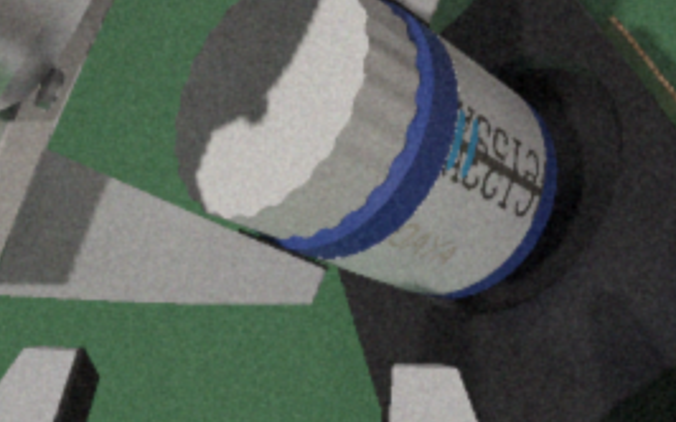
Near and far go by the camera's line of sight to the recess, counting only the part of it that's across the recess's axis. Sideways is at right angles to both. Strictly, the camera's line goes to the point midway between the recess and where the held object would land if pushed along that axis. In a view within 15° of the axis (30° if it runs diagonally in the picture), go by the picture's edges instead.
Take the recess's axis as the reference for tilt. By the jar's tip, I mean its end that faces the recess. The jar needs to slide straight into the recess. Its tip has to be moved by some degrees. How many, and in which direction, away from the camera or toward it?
9.6 degrees, toward the camera.
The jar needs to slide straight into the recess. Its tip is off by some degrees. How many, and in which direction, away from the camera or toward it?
9.6 degrees, away from the camera.
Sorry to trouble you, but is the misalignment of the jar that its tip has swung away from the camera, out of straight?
Yes
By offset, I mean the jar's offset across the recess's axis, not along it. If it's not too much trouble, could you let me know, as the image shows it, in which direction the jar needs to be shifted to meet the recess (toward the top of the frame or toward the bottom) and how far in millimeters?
Toward the top of the frame, 6.2 mm
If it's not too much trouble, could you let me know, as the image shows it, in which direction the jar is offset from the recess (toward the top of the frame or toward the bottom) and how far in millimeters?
Toward the bottom of the frame, 6.2 mm
